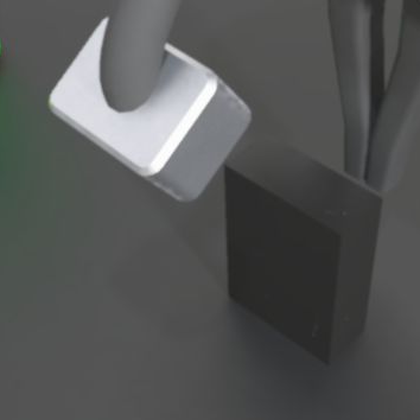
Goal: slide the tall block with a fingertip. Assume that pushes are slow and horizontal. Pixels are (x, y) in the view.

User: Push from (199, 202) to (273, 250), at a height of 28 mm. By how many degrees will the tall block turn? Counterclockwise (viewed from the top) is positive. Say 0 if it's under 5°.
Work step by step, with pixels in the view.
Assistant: In the view, it goes mostly right.
The center of mass is at (298, 252). Projected to the push's height, it's at (297, 265).
The push's line passes through the center of mass.
Pushing right, through the center of mass, slides it with almost no turn.
Answer: 0
